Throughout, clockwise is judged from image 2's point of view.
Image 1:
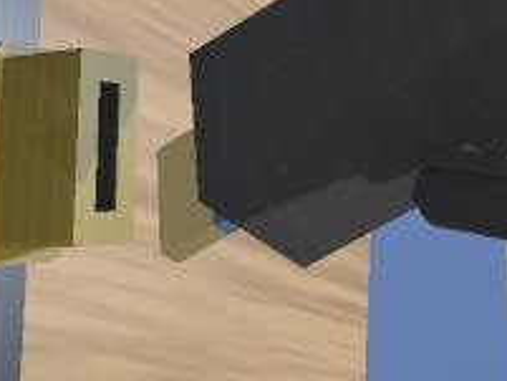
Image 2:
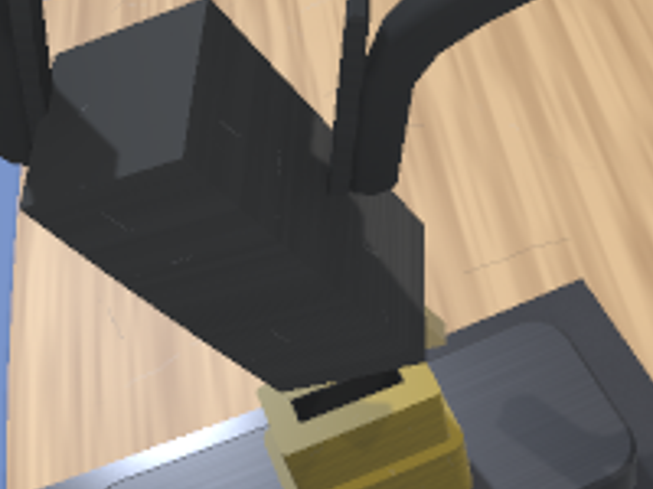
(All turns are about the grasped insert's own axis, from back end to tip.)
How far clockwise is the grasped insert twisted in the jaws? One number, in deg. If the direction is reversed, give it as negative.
0.1
